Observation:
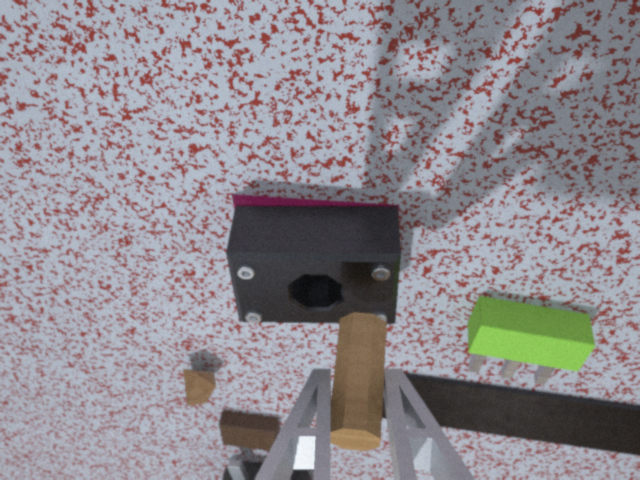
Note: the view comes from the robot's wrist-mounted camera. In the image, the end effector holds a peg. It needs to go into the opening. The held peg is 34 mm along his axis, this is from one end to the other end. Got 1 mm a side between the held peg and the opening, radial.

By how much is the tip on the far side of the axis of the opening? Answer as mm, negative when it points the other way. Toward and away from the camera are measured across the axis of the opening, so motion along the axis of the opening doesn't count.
-0.1

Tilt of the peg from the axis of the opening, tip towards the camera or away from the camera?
Towards

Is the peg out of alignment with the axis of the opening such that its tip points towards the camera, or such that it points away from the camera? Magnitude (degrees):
Towards, 6 degrees

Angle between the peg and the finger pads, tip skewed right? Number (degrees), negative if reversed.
6

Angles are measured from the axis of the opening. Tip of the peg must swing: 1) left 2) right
1

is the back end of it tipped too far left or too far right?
left
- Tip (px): (363, 325)
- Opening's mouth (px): (316, 293)
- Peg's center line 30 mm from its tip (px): (354, 426)
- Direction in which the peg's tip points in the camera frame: [0.12, -0.77, 0.63]
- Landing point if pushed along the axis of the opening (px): (362, 294)
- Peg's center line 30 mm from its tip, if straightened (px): (363, 421)
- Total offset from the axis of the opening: 13.9 mm
